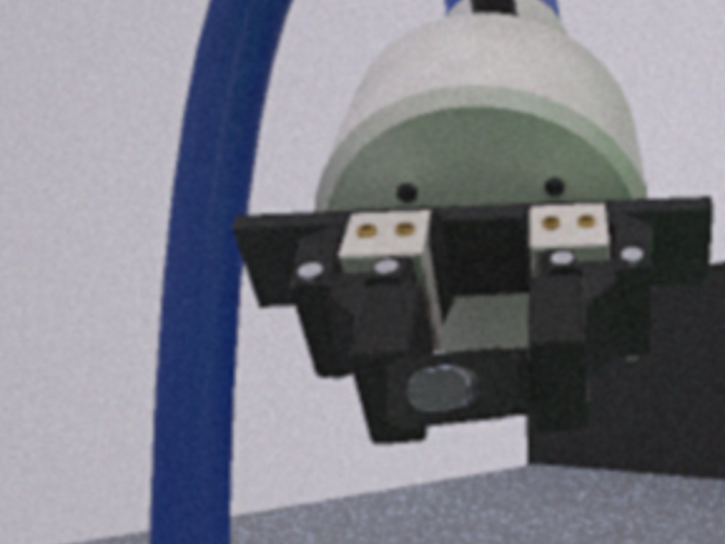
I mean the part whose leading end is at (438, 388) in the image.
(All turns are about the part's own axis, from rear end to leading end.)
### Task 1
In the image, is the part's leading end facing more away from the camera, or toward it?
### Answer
toward
